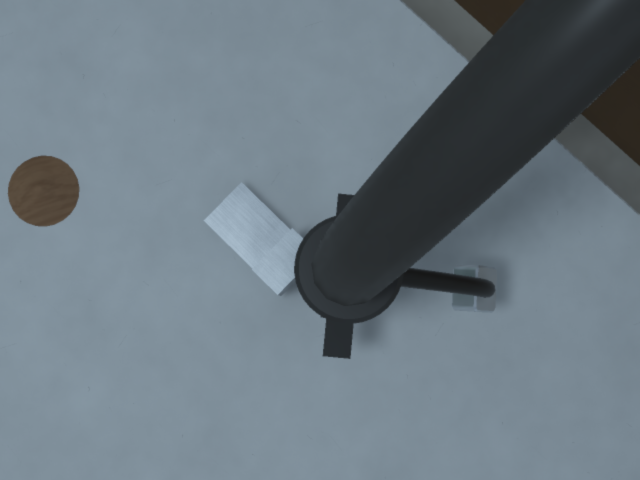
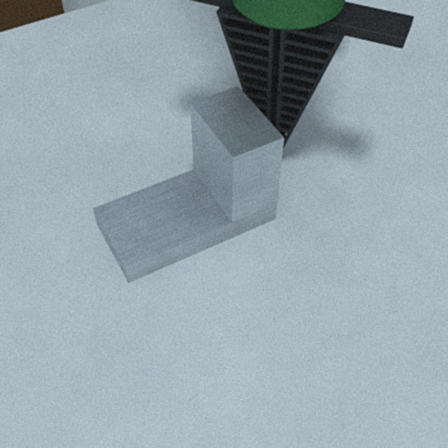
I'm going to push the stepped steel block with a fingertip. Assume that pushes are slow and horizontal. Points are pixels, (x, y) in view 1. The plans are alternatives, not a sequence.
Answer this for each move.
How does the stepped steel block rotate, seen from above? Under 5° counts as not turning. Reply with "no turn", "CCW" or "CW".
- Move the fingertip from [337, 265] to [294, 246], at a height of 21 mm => CCW
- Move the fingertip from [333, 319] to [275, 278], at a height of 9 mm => CW
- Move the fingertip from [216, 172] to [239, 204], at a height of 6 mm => no turn
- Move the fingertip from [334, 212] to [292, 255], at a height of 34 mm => CW
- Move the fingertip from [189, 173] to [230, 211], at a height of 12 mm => no turn
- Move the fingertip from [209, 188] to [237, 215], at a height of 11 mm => no turn
